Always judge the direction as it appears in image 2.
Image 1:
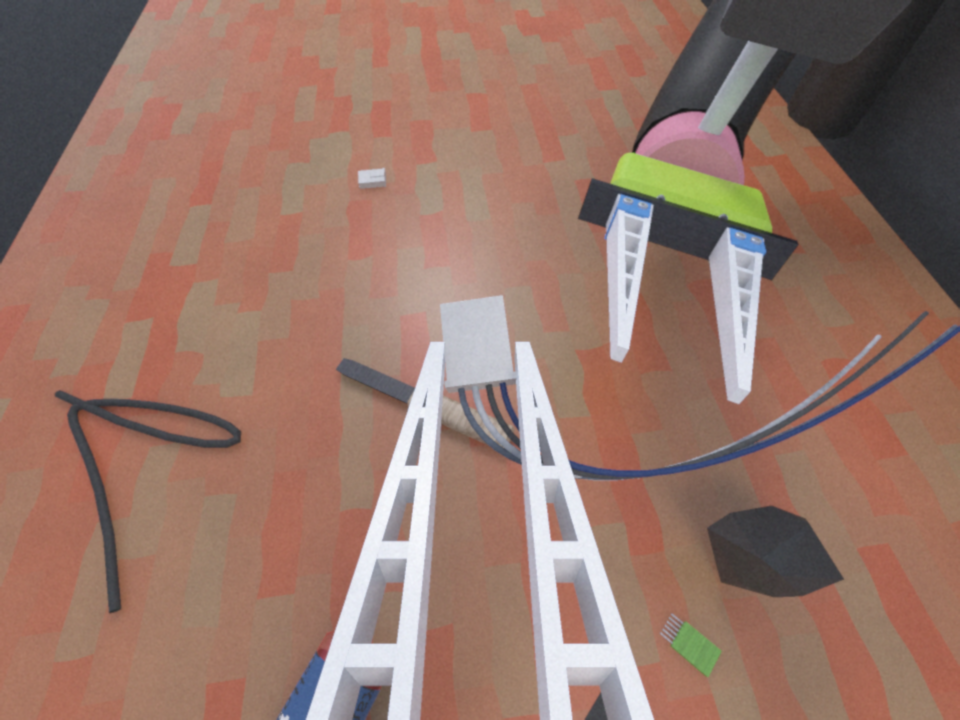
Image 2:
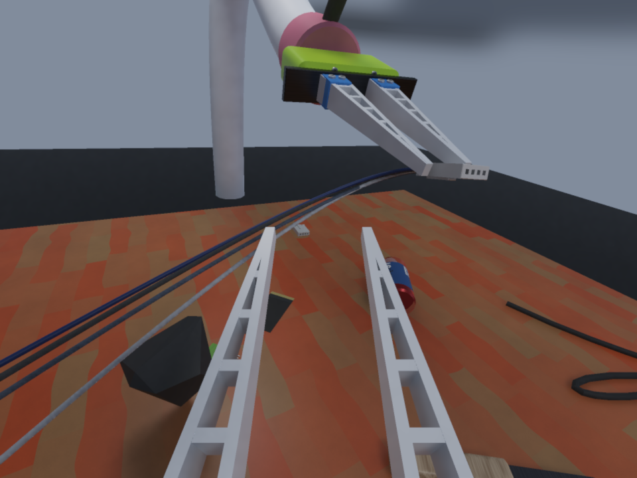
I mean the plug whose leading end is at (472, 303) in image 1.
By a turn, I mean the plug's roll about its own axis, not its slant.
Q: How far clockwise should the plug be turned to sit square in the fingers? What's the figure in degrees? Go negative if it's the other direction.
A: -5
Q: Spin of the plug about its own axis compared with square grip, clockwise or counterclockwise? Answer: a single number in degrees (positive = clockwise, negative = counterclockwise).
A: 5
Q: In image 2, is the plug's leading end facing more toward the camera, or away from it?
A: toward
